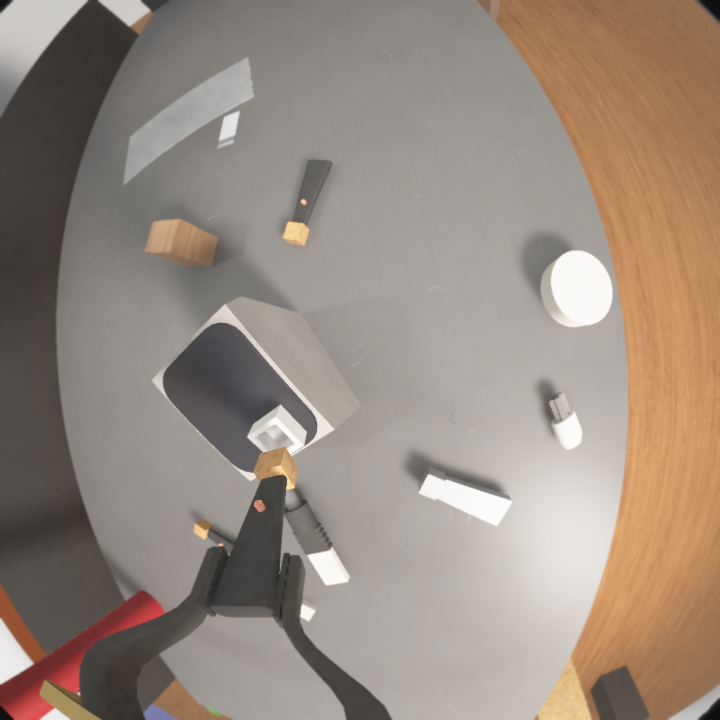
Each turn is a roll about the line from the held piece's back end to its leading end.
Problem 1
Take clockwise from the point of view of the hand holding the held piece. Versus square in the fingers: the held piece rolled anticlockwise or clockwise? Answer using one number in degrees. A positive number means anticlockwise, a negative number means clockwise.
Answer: 17

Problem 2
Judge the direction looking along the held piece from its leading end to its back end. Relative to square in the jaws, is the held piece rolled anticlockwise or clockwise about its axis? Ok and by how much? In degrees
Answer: clockwise, 17 degrees
